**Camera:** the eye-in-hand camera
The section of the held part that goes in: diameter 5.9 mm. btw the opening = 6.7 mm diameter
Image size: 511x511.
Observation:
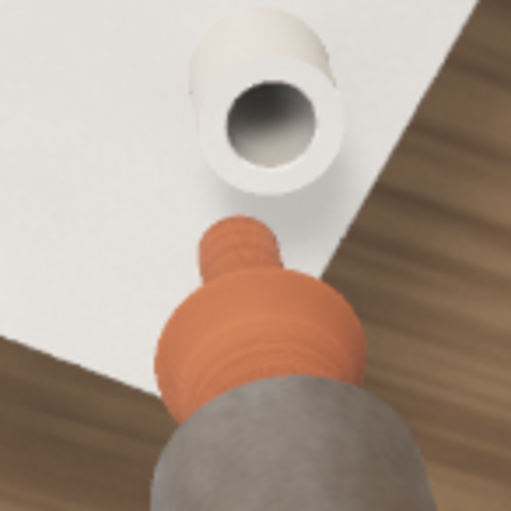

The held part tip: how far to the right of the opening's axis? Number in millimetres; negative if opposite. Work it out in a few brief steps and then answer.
Tip at x=237, y=251, opening at x=271, y=126
Gap along the axis ≈ 11.0 mm
Pushed straight in, it lands at x=222, y=180
Its miss has a component of 60.4 px to the left
Scale that way ≈ 13.33 px/mm
Offset = 60.4 / 13.33 = 4.5 mm
Answer: -4.5
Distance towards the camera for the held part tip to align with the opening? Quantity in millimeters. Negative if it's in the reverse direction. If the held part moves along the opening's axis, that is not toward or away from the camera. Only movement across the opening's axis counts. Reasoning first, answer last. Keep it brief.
Tip at x=237, y=251, opening at x=271, y=126
Gap along the axis ≈ 11.0 mm
Pushed straight in, it lands at x=222, y=180
Its miss has a component of 40.8 px further from the camera
Scale that way ≈ 12.48 px/mm
Offset = 40.8 / 12.48 = 3.3 mm
Answer: 3.3
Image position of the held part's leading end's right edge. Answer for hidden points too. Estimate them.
x=277, y=242
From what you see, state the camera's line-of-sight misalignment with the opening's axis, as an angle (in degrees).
26°
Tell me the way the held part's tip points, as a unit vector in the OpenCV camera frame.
[-0.14, -0.67, 0.73]
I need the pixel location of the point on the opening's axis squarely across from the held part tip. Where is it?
x=289, y=195
